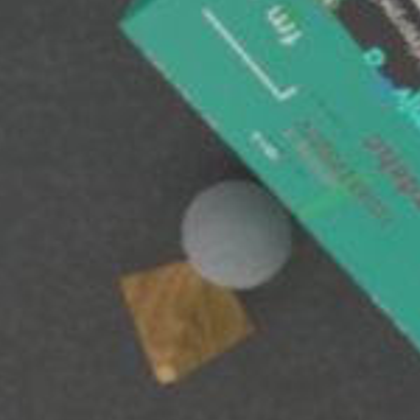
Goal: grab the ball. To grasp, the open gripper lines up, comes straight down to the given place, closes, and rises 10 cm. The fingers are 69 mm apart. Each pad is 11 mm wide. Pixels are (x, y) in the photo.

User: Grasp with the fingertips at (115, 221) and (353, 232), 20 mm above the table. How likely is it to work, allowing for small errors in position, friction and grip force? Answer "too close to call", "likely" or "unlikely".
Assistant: too close to call
